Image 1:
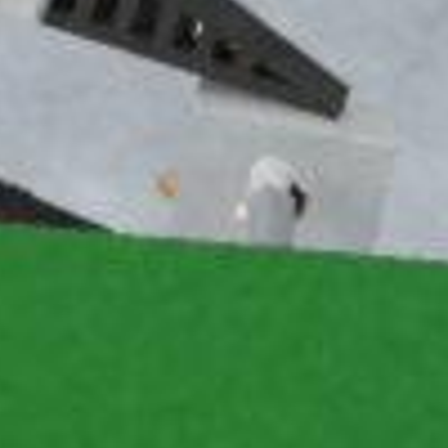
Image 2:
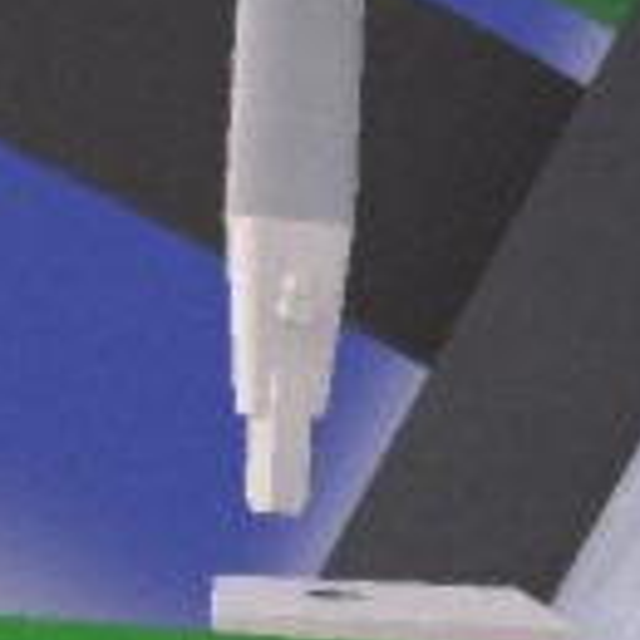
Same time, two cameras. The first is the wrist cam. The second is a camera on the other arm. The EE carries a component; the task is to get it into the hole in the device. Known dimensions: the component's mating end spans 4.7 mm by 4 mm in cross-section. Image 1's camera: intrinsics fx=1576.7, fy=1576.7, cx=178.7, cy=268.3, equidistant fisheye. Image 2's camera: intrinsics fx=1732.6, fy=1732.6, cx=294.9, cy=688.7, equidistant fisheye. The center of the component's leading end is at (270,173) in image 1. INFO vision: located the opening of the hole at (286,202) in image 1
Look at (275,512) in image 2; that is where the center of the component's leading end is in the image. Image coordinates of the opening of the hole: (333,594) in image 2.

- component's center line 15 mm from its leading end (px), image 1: (270,212)
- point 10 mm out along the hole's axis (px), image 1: (284,227)
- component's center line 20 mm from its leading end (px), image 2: (289,237)
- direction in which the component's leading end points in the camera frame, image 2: [-0.05, 0.99, 0.14]
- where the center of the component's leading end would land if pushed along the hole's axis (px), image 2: (271,596)
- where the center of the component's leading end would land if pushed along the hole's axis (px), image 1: (272,159)
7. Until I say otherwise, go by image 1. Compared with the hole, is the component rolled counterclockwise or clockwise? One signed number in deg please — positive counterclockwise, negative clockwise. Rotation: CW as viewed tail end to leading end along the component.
15.5
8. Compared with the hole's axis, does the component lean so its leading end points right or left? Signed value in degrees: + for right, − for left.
-1.5
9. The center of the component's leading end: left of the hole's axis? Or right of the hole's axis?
left
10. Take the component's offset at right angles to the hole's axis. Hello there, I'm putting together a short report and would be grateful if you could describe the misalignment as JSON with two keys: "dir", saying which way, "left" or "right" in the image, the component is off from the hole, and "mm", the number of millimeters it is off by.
{"dir": "left", "mm": 2.0}
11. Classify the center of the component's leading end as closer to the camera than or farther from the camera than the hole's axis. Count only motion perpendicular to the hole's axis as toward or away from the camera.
closer
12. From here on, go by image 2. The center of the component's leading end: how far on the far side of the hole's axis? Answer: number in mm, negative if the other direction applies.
-2.9
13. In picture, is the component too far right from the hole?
No
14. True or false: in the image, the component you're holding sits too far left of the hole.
True
